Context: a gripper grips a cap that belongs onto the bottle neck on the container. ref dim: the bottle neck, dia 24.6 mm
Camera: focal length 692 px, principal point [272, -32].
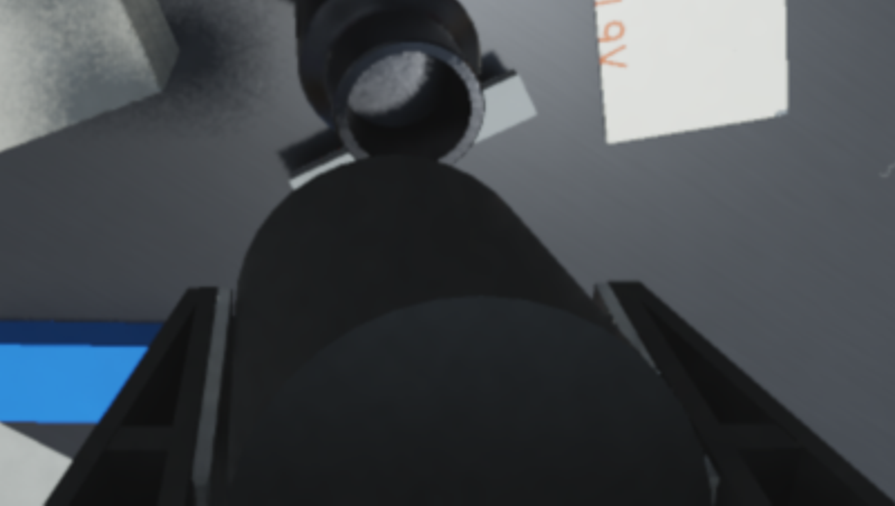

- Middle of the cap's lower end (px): [390, 305]
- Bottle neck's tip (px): [409, 111]
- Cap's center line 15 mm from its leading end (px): [428, 412]
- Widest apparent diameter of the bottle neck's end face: 147 px
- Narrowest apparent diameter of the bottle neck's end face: 134 px
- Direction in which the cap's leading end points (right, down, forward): [-0.03, -0.07, 1.00]
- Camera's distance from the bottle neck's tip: 11.6 cm
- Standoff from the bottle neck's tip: 44.1 mm
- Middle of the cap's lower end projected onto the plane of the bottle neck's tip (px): [348, 112]
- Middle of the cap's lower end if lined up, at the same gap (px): [488, 304]
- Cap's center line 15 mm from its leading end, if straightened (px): [419, 440]
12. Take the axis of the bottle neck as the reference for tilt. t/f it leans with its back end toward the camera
true
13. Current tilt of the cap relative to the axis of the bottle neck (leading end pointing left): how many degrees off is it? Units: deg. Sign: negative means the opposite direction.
5
